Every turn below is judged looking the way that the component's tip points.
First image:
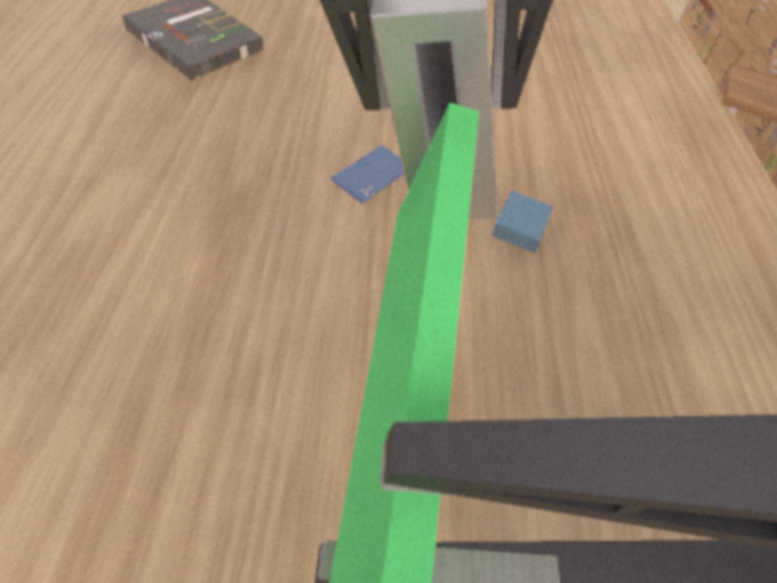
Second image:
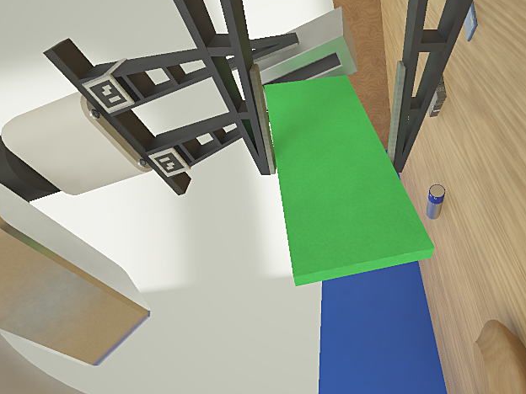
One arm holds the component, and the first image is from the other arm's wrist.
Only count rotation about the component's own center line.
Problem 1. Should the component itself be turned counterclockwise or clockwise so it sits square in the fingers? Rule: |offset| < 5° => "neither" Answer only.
neither

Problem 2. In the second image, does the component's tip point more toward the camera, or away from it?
Away
